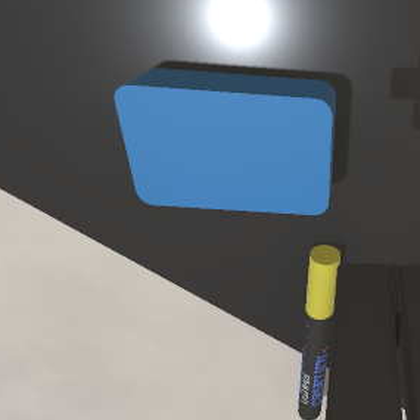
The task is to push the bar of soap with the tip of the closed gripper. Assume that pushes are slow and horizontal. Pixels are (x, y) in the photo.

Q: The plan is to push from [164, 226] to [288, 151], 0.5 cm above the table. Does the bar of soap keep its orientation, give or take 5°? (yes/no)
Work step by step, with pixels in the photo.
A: In the photo, it goes mostly right.
The center of mass is at [236, 143]. Projected to the push's height, it's at [241, 136].
The push's line passes below the center of mass.
Pushing right, below the center of mass, turns it counterclockwise.
Answer: no
